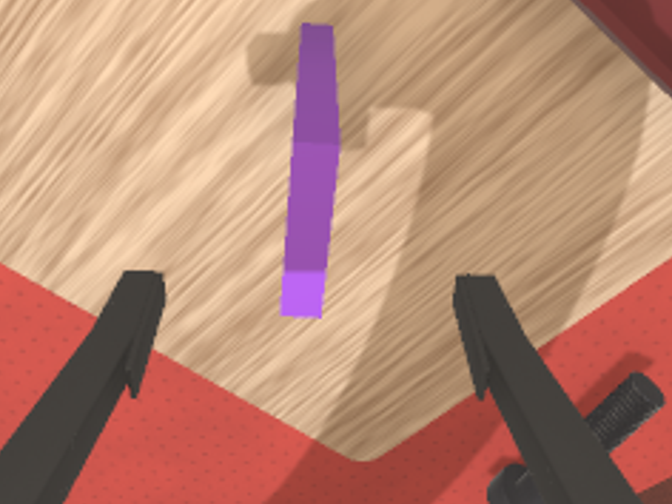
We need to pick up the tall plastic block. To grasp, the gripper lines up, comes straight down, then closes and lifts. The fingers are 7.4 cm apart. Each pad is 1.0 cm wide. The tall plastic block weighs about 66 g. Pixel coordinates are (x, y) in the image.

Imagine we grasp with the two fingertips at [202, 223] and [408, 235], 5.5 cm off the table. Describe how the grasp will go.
It's held firmly, and lifts cleanly.
